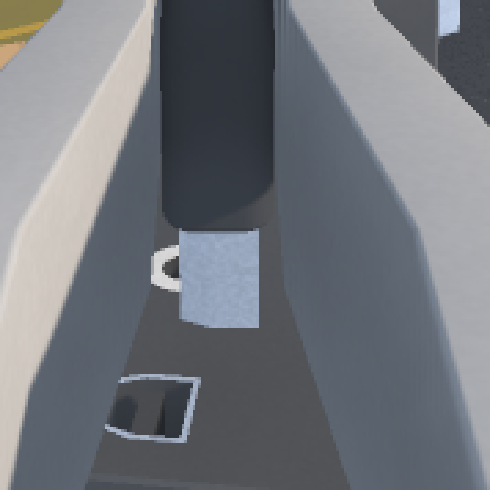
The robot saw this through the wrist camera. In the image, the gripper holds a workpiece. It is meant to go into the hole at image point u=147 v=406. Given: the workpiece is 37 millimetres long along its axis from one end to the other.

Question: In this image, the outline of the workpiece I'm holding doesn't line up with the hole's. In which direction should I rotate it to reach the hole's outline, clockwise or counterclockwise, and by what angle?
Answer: Clockwise, 8°.

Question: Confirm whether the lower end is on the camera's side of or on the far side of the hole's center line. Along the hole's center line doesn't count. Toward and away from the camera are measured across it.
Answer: Far side

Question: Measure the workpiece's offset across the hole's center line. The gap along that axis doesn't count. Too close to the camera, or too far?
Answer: Too far.

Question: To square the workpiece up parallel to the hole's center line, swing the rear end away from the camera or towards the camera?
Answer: Away

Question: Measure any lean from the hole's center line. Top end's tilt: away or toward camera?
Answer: toward

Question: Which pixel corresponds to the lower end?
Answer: (219, 302)

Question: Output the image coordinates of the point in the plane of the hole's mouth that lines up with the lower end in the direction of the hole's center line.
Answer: (219, 363)

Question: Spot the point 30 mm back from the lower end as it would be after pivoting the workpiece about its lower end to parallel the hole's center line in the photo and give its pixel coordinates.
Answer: (218, 13)
